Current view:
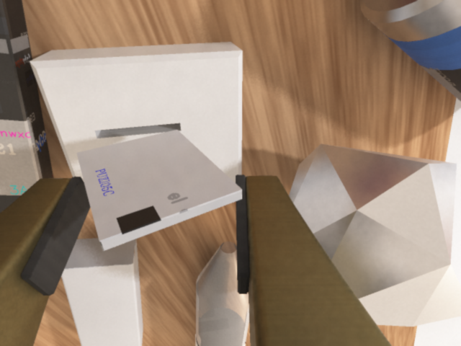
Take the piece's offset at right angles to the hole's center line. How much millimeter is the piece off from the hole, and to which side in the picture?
1.3 mm to the left

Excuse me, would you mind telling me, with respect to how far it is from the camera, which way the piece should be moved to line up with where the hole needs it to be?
Farther from the camera

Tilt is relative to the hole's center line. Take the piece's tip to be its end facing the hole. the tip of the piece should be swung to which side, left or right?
right

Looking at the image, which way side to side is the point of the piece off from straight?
Left

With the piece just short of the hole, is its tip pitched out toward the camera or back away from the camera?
Back away from the camera
